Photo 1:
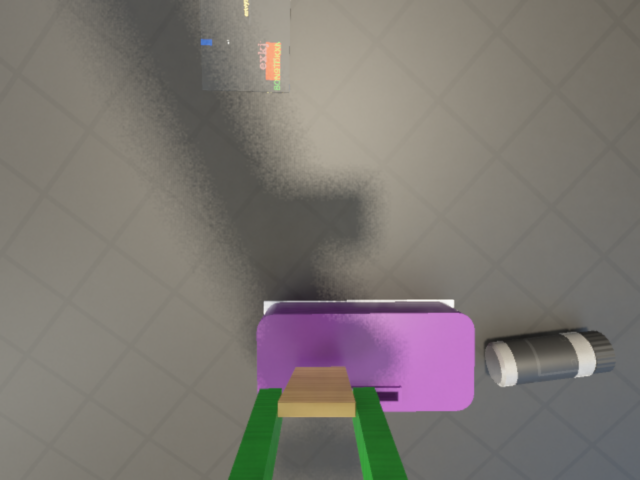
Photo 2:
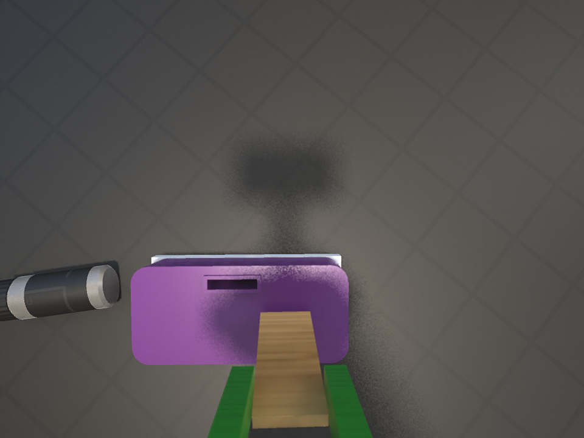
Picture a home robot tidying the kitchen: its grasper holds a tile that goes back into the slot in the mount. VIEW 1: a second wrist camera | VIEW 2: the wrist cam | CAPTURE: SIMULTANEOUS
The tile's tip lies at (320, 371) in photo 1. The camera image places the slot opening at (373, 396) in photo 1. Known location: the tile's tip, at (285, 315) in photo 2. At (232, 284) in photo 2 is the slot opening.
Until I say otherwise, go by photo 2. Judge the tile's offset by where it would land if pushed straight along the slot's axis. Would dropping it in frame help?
No

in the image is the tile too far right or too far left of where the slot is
too far right

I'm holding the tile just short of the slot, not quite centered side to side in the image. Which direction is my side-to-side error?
Rightward.

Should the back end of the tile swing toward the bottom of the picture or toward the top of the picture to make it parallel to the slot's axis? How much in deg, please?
up, 12°

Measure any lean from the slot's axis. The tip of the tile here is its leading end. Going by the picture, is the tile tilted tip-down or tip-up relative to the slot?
tip-up

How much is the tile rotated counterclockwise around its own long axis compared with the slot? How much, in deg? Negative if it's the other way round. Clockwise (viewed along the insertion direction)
0

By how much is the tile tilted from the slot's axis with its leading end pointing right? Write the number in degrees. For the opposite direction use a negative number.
-2

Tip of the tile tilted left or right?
Left
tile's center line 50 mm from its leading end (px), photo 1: (318, 390)
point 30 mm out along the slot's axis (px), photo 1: (382, 422)
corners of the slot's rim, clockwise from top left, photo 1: (348, 391), (398, 391), (398, 401), (348, 401)
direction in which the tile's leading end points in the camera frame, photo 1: [0.02, 0.17, 0.99]
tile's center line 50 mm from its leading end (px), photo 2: (287, 368)
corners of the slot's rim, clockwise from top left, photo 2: (207, 279), (257, 279), (257, 289), (207, 289)
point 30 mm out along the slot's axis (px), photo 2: (223, 296)
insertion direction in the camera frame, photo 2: [-0.01, -0.04, 1.00]
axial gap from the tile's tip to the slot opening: 5.0 mm
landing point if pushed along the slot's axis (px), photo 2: (285, 313)
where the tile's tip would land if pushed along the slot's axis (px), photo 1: (320, 368)
